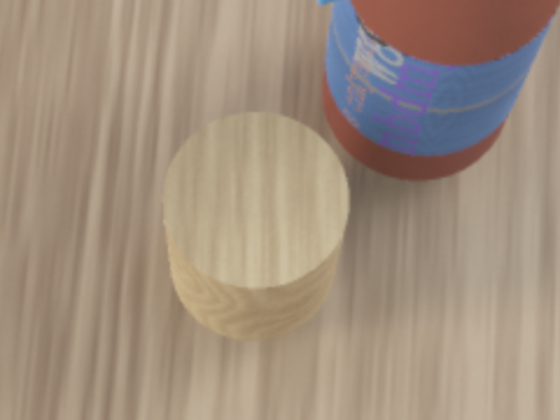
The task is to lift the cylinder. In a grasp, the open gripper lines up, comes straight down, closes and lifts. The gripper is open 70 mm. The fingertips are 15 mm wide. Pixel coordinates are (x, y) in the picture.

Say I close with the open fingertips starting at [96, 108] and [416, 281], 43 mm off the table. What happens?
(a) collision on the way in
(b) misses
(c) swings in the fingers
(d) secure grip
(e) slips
b
